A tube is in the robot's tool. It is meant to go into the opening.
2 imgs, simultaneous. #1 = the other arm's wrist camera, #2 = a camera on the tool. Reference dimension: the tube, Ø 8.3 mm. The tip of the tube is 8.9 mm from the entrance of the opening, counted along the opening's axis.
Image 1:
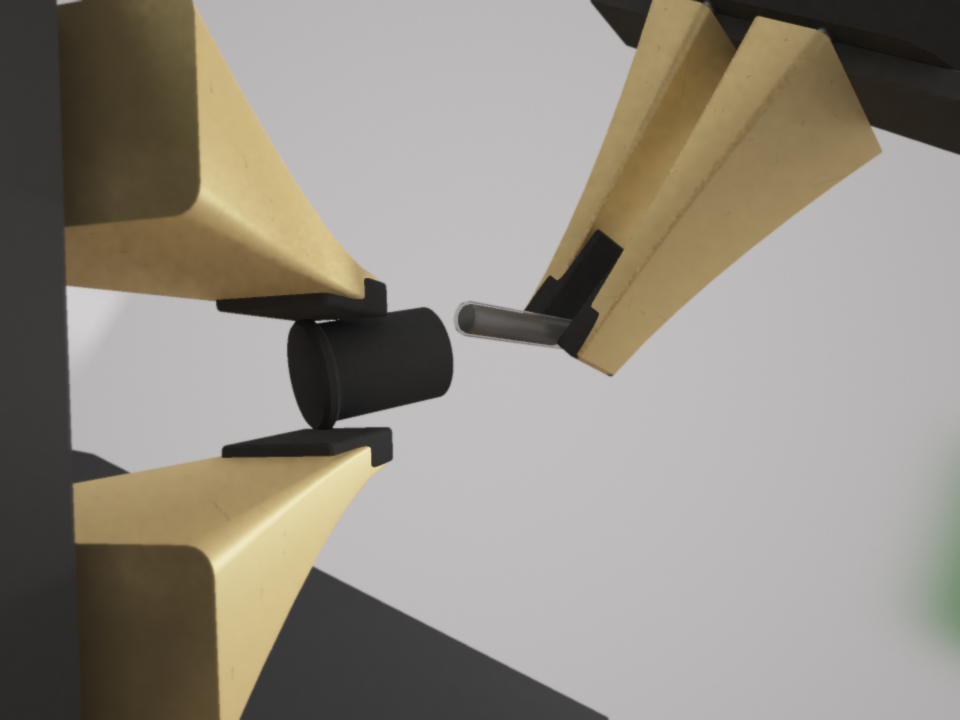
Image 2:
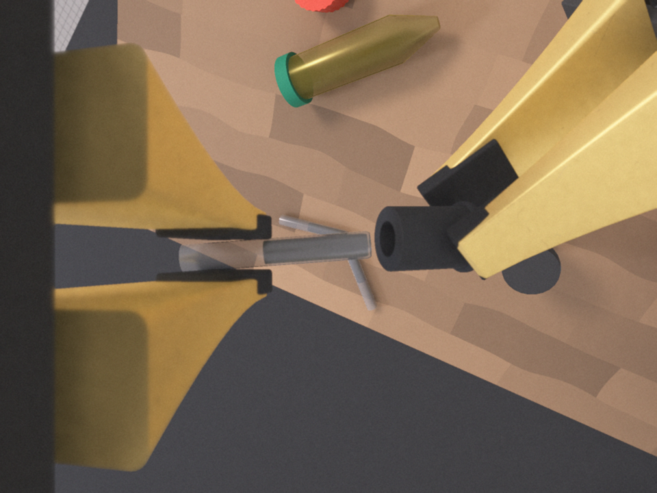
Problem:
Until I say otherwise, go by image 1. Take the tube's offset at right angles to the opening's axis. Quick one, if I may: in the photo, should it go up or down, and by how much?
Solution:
Down, 6.4 mm

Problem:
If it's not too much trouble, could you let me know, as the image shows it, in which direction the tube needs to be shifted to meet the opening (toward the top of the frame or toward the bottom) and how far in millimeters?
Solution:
Toward the bottom of the frame, 6.4 mm

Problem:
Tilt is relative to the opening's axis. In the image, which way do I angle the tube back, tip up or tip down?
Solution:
Tip down

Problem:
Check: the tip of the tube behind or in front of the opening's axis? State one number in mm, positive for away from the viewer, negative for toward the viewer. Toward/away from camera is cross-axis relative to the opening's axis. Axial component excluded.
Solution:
-2.4

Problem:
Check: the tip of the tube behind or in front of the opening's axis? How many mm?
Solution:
In front, 2.4 mm

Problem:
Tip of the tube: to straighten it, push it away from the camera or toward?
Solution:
Away

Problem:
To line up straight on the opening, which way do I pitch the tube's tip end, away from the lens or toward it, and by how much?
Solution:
Away from the lens, 13.0°
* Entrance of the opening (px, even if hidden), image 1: [431, 352]
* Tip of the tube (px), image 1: [464, 317]
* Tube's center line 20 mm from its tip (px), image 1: [522, 327]
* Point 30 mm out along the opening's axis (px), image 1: [535, 332]
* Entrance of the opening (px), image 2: [387, 238]
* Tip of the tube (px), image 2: [370, 244]
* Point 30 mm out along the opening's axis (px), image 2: [296, 241]
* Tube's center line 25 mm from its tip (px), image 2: [287, 250]
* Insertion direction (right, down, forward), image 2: [0.95, -0.03, 0.31]
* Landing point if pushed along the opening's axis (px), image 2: [396, 243]
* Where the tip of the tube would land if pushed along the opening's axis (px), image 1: [430, 323]

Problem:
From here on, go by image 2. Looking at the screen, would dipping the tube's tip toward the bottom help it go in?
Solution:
Yes

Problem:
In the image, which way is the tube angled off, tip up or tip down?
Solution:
Tip up
